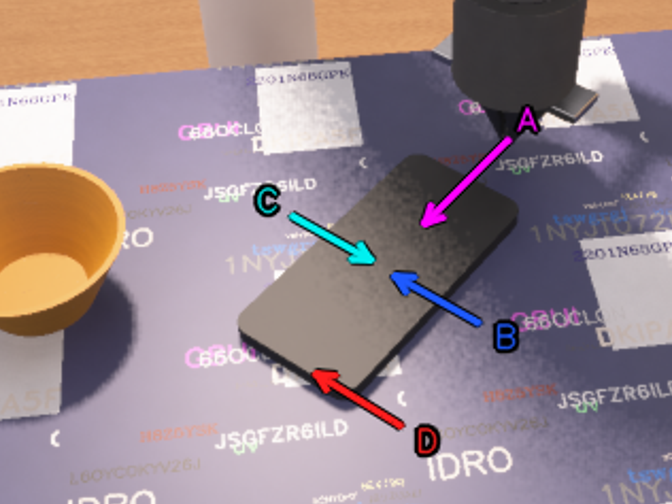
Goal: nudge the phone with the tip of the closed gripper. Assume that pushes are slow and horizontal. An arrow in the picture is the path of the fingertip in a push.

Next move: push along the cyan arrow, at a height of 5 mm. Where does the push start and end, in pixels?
From [292, 216] to [370, 260]

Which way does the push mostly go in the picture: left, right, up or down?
right

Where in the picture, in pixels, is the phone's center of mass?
[383, 268]

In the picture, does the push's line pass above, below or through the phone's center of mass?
Through it

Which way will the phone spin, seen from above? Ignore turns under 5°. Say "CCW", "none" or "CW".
none
